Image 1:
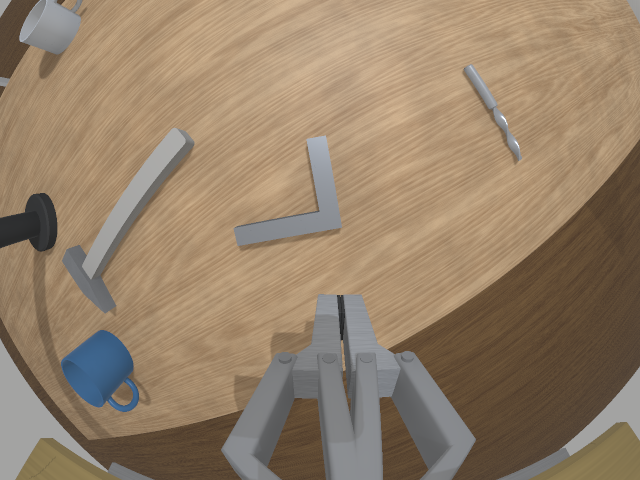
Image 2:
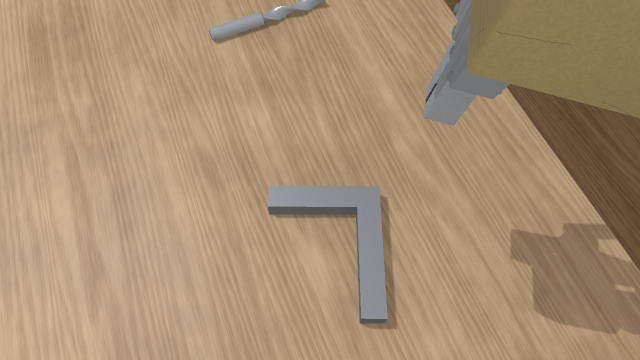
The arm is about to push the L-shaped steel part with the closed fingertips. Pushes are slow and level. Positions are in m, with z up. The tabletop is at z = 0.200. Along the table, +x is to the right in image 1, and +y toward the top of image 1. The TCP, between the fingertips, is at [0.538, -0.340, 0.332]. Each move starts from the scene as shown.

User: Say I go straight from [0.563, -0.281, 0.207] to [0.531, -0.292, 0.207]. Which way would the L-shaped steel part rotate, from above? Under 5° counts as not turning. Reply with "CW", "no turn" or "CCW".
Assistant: no turn

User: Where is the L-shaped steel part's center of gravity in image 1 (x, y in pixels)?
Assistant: [301, 205]

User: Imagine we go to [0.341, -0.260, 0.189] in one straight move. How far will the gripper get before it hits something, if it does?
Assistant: About 0.214 m

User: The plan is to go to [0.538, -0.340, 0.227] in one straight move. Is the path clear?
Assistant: Yes.
